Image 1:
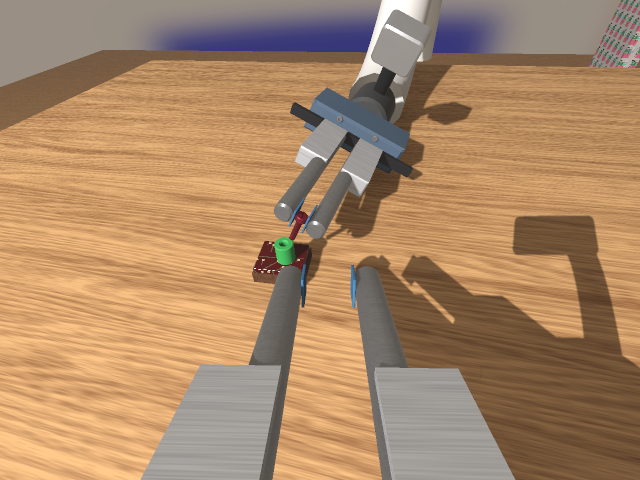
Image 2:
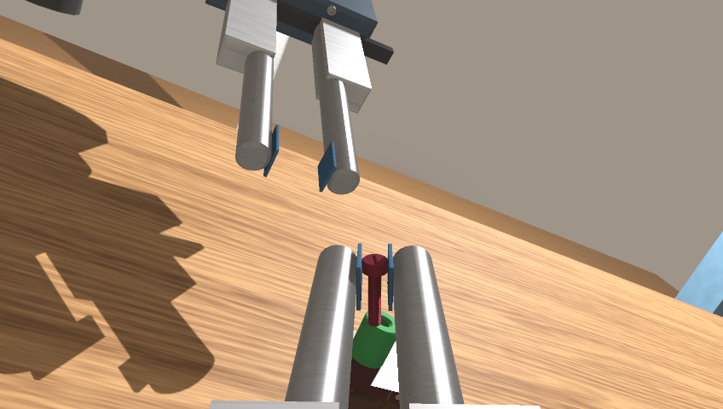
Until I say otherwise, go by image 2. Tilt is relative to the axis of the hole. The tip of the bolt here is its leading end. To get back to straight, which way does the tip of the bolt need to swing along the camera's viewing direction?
Toward the camera

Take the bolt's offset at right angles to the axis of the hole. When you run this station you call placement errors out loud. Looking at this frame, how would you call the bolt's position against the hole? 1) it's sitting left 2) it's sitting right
1

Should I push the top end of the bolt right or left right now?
Right

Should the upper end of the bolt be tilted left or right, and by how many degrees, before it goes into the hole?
Right, 22 degrees

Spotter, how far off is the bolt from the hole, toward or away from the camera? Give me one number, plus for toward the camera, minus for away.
+5.6 mm

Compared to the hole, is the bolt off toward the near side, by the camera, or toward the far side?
Toward the near side, 5.6 mm.

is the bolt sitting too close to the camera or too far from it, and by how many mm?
too close to the camera, 5.6 mm
